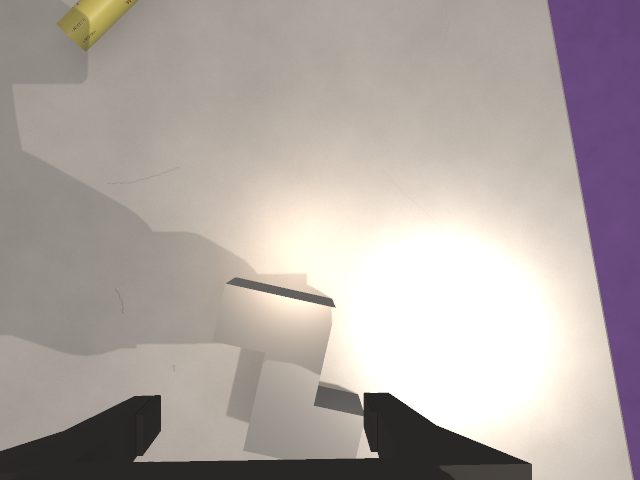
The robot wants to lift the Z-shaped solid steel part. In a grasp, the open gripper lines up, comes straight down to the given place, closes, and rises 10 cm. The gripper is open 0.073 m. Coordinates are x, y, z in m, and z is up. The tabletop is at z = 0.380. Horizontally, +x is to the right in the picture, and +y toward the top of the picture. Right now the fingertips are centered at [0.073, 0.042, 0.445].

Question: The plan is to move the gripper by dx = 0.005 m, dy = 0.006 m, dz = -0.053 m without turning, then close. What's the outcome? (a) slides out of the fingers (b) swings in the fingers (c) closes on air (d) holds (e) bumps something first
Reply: d

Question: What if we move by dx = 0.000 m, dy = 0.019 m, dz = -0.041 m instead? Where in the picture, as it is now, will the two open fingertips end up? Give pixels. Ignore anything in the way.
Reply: [190, 334] and [352, 333]

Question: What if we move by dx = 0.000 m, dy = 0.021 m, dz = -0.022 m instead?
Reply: [177, 340] and [355, 338]

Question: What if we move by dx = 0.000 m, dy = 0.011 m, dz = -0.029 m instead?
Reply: [183, 359] and [354, 357]

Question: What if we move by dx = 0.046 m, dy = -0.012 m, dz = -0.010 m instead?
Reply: [289, 431] and [476, 428]
